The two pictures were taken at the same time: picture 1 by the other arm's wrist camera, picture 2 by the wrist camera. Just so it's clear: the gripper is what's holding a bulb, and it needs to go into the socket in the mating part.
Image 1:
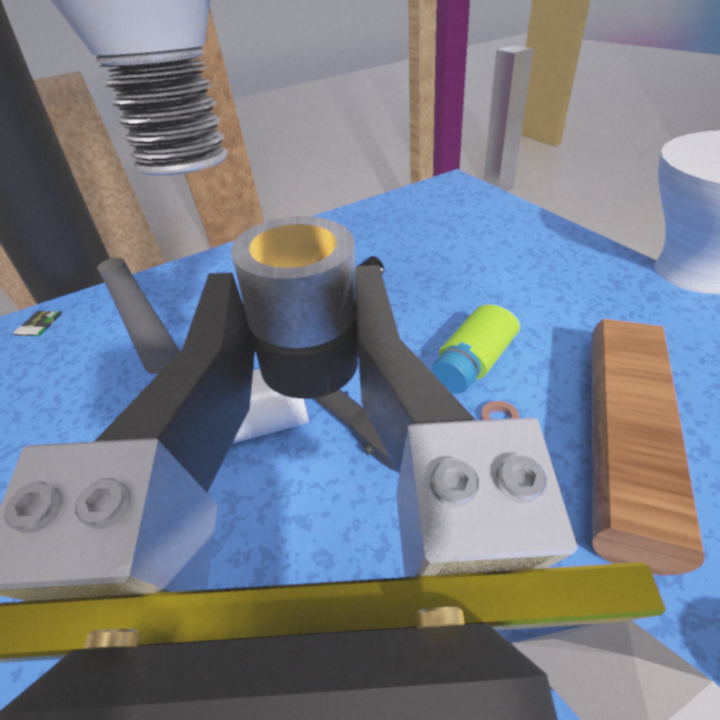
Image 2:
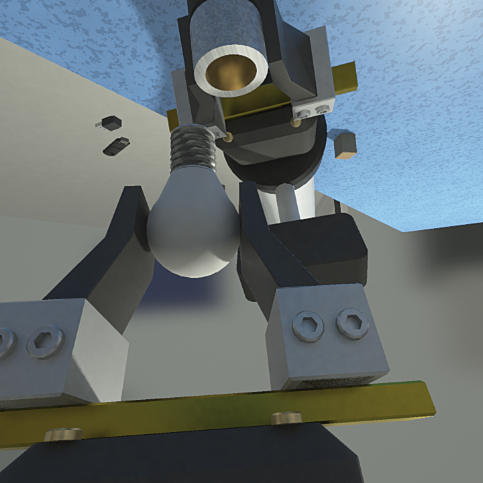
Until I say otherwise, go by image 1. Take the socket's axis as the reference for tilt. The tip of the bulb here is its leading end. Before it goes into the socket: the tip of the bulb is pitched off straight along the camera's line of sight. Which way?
Toward the lens
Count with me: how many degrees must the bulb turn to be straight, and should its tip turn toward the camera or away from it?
6 degrees, away from the camera.
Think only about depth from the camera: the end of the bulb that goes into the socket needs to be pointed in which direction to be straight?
Away from the camera
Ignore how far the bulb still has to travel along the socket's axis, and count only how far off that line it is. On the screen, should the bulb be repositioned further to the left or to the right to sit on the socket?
It should be repositioned further to the right.
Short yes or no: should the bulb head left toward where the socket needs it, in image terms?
No
